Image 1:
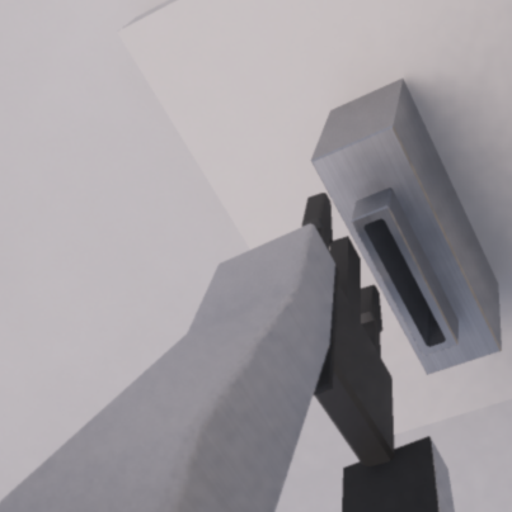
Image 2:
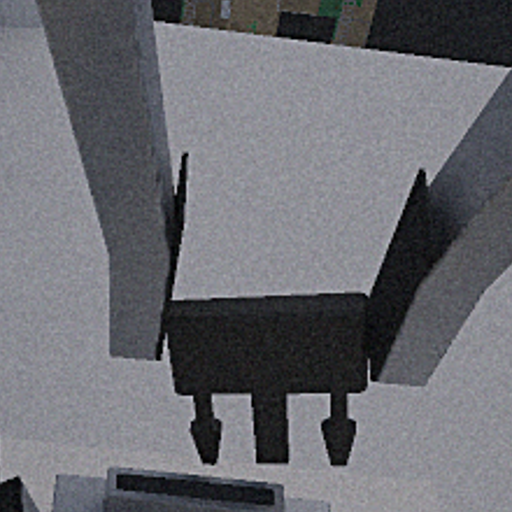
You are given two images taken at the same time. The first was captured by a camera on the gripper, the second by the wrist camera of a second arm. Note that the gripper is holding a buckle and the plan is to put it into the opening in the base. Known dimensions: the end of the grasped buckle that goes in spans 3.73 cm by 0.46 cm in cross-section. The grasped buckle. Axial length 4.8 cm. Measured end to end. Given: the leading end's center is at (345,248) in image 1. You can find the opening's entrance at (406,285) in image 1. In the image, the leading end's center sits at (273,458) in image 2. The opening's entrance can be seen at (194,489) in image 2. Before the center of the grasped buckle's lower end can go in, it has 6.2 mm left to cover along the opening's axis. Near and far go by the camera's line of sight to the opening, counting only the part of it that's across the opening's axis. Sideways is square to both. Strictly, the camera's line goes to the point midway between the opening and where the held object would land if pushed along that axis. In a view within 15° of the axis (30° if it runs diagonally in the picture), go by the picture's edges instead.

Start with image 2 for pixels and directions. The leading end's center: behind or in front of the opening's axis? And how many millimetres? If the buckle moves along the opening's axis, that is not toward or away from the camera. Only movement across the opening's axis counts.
10.6 mm behind

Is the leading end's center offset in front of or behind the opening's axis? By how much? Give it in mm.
10.6 mm behind

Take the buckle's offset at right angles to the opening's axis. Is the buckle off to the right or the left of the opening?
It's off to the right.

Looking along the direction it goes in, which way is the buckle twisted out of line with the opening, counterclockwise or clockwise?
It's twisted 4.8° clockwise out of line.

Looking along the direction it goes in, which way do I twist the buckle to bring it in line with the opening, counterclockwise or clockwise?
Twist it 4.8° counterclockwise.

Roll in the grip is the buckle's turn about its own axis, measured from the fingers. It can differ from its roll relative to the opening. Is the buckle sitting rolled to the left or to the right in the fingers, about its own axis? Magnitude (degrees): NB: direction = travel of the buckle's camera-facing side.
4.2° left

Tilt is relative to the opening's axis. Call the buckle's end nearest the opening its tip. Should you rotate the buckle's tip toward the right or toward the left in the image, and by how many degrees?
Toward the left, 13.0°
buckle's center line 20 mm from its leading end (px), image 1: (344,308)
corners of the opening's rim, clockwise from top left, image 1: (362,225), (383,217), (447,341), (427,348)
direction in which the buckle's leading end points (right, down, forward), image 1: [0.00, -0.71, 0.71]
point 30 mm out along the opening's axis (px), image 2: (213,402)
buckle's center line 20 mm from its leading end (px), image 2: (269,399)
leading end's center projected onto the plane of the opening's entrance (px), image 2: (268,475)
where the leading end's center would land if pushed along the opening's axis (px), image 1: (348,236)
